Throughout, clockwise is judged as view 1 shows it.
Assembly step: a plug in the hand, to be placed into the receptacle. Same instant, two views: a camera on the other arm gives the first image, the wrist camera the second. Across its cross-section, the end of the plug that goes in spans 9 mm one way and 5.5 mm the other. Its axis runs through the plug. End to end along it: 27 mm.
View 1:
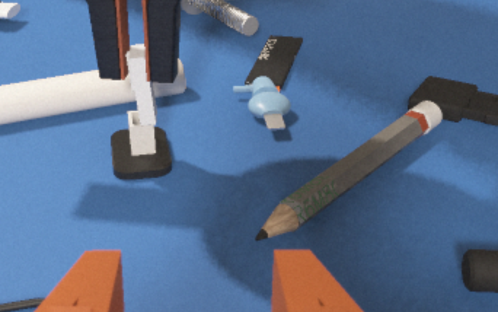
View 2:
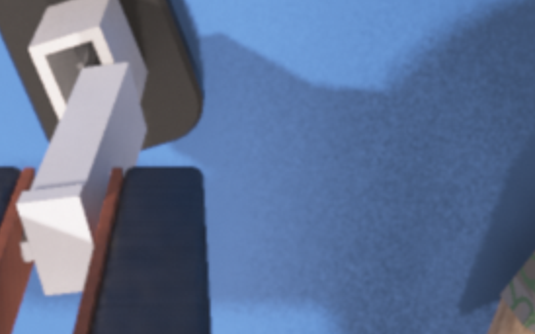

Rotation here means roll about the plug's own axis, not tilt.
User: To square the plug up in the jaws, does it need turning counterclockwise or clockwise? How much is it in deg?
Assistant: Clockwise, 11 degrees
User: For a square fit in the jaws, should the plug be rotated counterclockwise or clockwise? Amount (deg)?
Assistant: Clockwise, 11 degrees
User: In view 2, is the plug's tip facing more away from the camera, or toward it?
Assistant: Away
